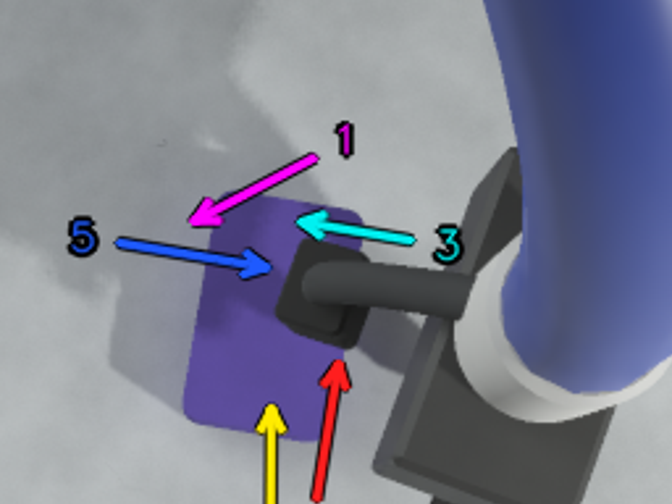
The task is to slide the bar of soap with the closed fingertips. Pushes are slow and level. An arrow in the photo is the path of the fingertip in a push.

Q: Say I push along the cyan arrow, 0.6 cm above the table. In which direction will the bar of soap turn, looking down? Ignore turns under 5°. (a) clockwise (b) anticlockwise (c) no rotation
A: b
